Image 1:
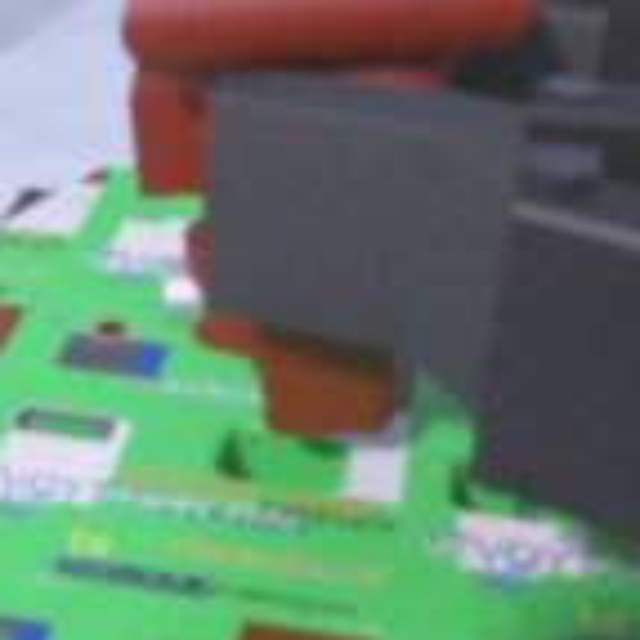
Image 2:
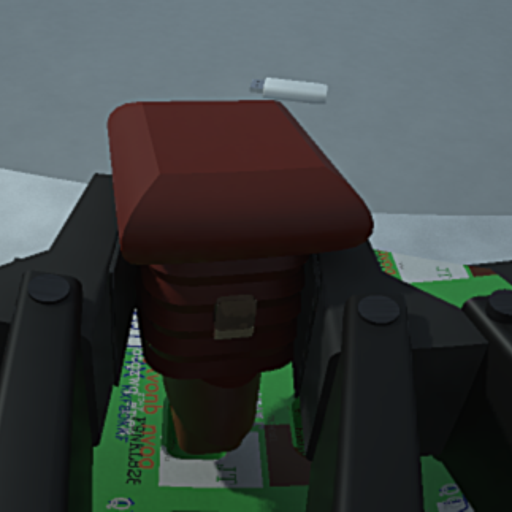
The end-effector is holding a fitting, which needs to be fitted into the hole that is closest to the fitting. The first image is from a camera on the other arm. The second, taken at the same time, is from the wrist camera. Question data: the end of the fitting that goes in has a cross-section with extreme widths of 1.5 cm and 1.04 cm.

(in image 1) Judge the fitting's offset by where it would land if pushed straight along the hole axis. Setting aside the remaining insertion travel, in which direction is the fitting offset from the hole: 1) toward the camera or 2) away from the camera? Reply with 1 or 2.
2
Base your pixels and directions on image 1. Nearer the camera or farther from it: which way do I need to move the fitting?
Nearer the camera.
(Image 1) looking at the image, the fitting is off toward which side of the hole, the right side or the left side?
the right side
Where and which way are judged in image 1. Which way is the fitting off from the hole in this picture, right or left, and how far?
Right, 4.5 mm
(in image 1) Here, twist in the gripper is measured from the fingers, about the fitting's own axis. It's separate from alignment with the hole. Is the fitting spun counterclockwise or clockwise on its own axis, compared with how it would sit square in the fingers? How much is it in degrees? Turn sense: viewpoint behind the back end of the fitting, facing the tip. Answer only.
counterclockwise, 13.0 degrees
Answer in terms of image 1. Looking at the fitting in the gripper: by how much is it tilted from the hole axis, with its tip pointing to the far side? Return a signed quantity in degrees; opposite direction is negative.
-0.7
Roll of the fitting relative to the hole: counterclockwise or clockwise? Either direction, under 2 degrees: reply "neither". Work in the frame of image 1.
counterclockwise
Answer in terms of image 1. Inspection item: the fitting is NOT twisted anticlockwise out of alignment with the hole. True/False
False
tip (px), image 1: (326, 411)
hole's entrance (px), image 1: (284, 454)
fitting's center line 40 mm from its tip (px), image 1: (319, 76)
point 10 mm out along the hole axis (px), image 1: (289, 385)
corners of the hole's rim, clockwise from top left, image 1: (230, 420), (353, 437), (343, 491), (213, 472)
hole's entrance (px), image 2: (196, 424)
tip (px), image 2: (204, 423)
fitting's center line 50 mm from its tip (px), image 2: (221, 173)
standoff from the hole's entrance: 6.3 mm
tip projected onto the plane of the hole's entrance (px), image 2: (203, 443)
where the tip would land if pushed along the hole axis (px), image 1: (322, 454)
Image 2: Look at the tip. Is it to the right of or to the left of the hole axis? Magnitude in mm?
right, 1.4 mm
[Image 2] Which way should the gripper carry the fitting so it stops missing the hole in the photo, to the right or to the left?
It should carry it to the left.
